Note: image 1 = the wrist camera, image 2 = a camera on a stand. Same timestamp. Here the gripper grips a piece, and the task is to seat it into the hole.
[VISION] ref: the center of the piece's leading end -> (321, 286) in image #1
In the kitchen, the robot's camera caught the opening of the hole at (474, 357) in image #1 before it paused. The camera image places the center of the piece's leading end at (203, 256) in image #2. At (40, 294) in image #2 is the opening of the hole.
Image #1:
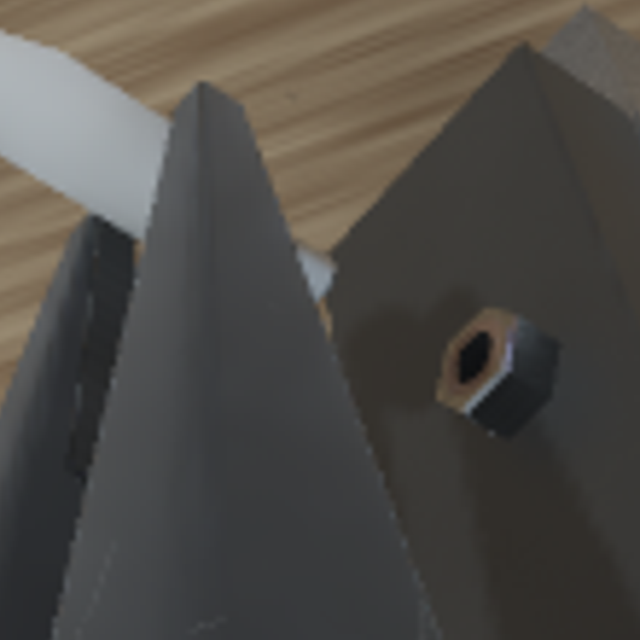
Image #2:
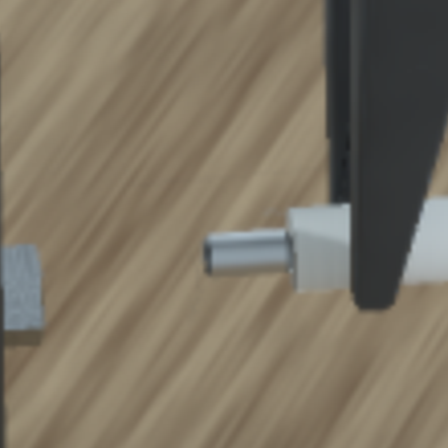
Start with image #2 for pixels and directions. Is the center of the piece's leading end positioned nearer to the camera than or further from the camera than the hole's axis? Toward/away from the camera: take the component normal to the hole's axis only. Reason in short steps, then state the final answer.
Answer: Image #2: tip at (203, 256), hole at (40, 294)
Image #1: tip at (321, 286), hole at (474, 357)
Let g be the gap along the axis, d the offset away from image #2's camera, and s the offset downward in image #2
s ≈ -3.2 mm
In image #2 it looks 20.2 mm out along the axis: 1.0 g - 0.08 d = 20.2
In image #1 it looks 15.5 mm out along the axis: 0.87 g + 0.45 d + 0.2 s = 15.5
Solving: g = 20.0 mm, d = -2.8 mm
Answer: Nearer

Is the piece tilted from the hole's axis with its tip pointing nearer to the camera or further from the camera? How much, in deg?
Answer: 2° further

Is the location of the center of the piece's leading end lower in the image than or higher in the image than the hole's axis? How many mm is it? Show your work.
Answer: Tip at (203, 256), hole at (40, 294)
Gap along the axis ≈ 20.0 mm
Pushed straight in, it lands at (40, 268)
Its miss has a component of 26.0 px toward the top of the picture
Scale that way ≈ 8.17 px/mm
Offset = 26.0 / 8.17 = 3.2 mm
Answer: 3.2 mm higher

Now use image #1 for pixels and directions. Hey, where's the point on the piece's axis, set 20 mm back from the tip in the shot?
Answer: (152, 179)

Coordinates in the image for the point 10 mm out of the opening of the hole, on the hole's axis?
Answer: (397, 310)

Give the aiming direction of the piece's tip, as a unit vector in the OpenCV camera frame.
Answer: [0.78, 0.52, 0.35]

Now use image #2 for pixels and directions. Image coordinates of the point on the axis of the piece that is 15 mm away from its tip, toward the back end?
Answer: (324, 248)

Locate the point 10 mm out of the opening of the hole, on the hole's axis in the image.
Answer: (121, 288)

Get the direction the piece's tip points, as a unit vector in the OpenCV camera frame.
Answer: [-0.98, 0.08, -0.17]

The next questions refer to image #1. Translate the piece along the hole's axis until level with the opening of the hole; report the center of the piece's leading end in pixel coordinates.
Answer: (482, 383)

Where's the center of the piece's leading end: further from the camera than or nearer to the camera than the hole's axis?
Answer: Nearer

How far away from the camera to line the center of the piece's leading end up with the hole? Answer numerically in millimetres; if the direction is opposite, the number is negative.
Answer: 3.8
